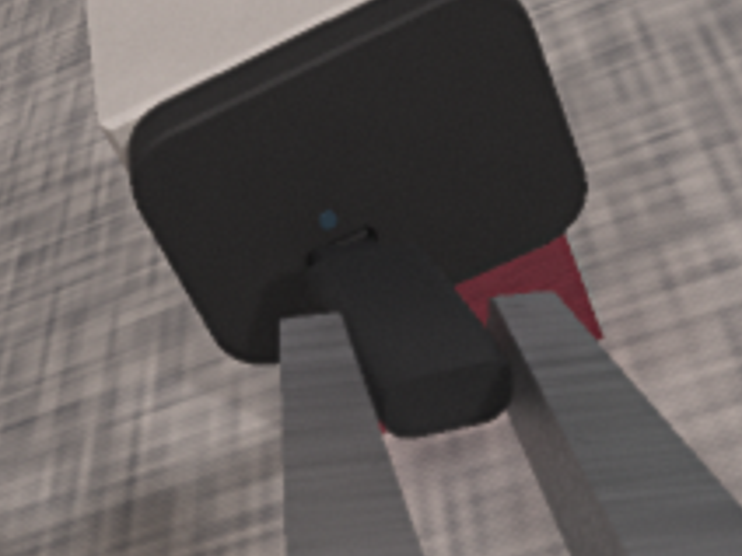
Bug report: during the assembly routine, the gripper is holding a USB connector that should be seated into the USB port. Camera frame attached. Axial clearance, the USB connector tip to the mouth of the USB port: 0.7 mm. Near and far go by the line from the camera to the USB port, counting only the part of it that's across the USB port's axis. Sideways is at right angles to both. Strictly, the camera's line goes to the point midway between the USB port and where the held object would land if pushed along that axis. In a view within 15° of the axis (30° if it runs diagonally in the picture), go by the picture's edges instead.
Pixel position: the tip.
x=343, y=251
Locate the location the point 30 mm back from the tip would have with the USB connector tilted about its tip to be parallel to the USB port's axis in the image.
x=398, y=403
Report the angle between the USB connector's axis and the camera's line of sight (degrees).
34°
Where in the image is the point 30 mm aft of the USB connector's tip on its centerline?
x=441, y=390
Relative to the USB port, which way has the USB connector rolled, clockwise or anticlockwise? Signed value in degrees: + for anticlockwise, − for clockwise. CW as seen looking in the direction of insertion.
-22
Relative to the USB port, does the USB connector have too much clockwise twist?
Yes.
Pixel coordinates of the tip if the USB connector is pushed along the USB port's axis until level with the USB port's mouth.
x=342, y=248
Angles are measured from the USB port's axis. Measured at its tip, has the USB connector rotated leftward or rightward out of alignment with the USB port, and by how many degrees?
Leftward, 9°
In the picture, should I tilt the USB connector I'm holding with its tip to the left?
No
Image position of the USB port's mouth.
x=342, y=248
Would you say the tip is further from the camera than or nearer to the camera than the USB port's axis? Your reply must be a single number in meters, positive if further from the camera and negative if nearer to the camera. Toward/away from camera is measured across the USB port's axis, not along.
0.0000
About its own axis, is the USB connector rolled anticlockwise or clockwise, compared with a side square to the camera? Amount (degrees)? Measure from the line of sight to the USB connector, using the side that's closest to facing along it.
clockwise, 30°
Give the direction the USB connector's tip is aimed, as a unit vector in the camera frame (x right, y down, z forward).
[-0.25, -0.54, 0.80]
